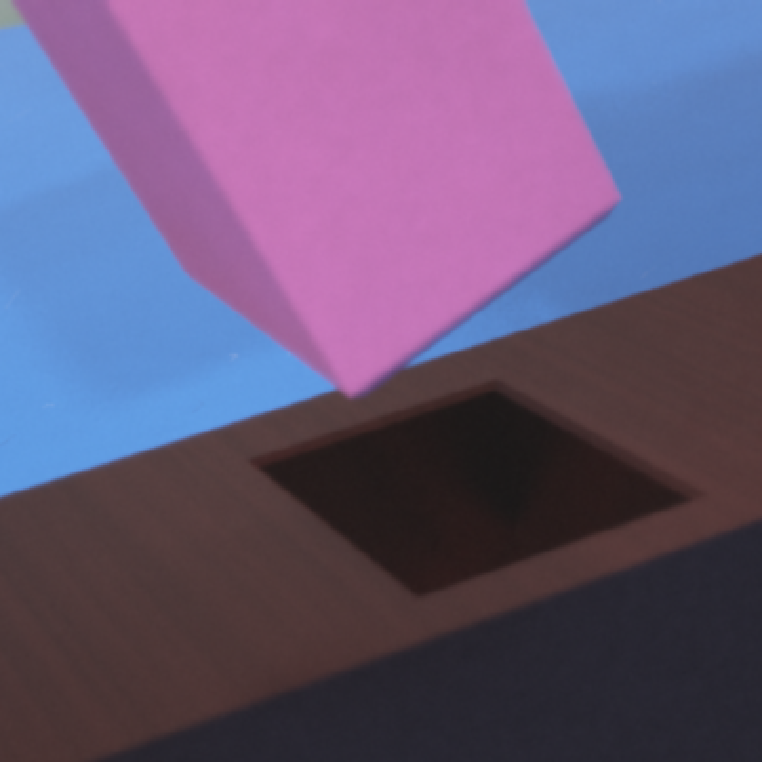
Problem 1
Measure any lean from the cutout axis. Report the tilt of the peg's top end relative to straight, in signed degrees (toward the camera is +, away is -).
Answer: +9.3°
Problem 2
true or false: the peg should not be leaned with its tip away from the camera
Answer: true
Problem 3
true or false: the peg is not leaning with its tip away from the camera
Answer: false
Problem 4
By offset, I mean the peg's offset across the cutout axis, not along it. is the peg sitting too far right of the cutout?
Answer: no
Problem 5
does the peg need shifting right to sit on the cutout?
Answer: yes
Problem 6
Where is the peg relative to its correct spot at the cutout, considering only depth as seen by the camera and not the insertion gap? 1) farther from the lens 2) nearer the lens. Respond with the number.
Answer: 2
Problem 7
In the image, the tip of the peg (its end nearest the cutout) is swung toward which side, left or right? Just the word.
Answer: right
